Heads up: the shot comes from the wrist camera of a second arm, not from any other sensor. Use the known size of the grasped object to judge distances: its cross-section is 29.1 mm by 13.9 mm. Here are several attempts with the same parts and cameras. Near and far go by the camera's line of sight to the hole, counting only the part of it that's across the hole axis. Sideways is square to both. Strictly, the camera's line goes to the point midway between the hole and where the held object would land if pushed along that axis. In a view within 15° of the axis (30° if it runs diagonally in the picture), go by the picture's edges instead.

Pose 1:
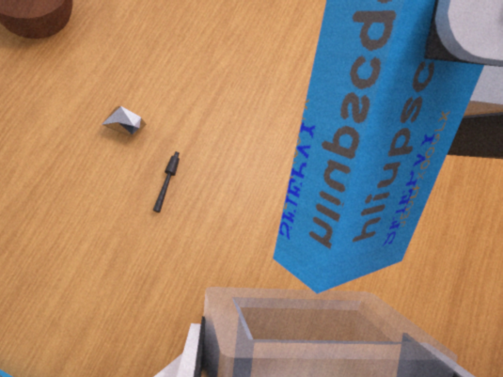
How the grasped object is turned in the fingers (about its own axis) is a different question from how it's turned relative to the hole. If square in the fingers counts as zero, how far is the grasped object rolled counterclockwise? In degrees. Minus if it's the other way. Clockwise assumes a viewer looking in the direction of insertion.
+26
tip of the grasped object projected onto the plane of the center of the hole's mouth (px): [330, 310]

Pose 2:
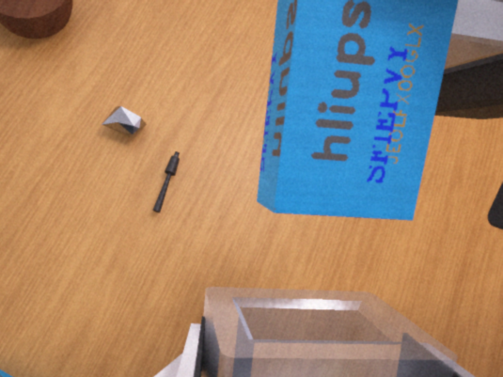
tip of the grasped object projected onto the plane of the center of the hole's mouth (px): [313, 317]

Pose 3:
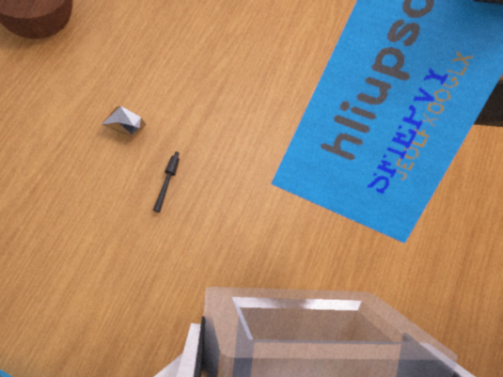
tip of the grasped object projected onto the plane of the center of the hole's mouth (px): [317, 311]
